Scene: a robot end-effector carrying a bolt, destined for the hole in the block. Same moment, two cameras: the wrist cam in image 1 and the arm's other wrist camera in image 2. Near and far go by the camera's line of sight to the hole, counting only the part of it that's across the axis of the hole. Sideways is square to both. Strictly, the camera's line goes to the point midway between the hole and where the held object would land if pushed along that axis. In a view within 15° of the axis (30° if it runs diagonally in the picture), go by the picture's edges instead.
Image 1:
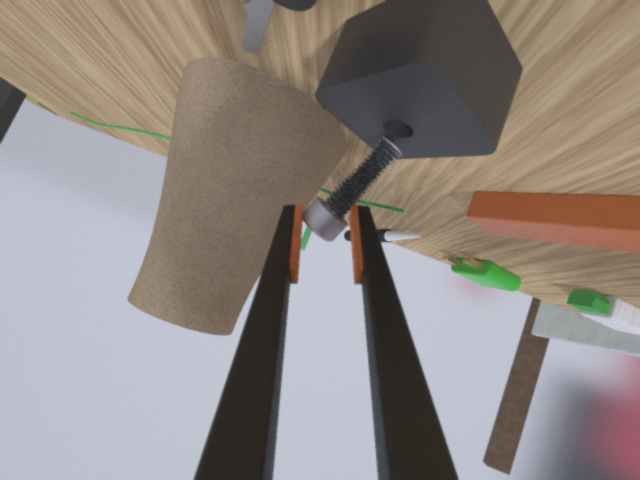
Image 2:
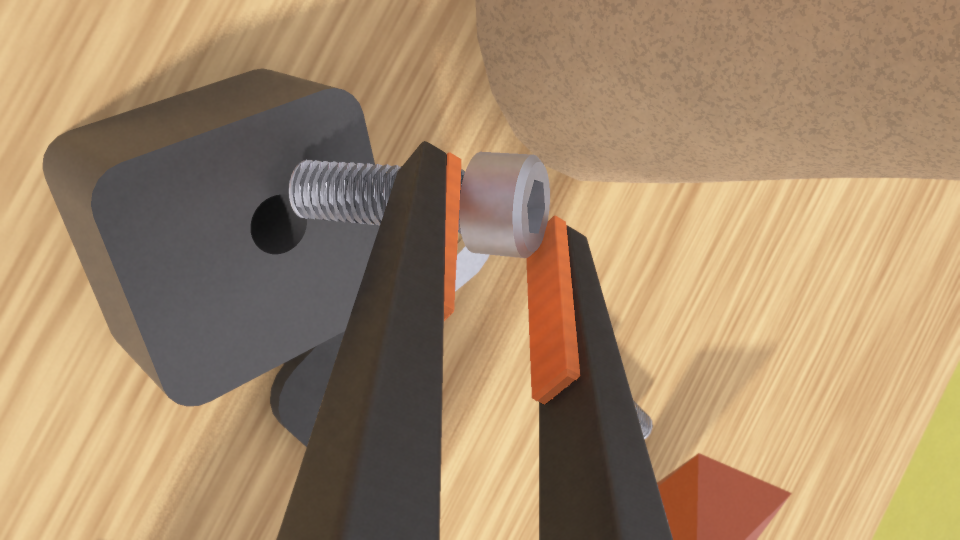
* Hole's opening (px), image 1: x=398, y=129
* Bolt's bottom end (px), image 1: x=392, y=144
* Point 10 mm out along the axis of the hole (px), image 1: x=385, y=163
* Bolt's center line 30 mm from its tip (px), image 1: x=321, y=223
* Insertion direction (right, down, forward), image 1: [0.36, -0.92, 0.13]
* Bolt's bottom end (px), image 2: x=304, y=189
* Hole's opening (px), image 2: x=279, y=224
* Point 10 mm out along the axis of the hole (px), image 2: x=315, y=244
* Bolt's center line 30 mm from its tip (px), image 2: x=518, y=205
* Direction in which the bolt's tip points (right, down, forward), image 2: [-0.93, -0.10, 0.36]
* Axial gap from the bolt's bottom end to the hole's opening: 1.9 mm
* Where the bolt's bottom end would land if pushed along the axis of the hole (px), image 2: x=297, y=185
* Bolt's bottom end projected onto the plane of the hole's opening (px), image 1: x=395, y=138
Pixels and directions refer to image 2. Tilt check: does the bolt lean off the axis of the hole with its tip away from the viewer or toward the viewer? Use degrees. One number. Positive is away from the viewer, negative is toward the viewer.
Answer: -24
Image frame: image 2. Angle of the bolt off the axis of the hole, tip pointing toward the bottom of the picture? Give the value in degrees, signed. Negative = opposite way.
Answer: 19
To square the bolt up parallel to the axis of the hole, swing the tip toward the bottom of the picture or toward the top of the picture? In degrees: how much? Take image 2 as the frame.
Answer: Up, 19 degrees
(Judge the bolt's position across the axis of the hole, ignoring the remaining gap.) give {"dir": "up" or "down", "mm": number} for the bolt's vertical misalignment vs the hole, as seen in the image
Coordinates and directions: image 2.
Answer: {"dir": "up", "mm": 5.7}
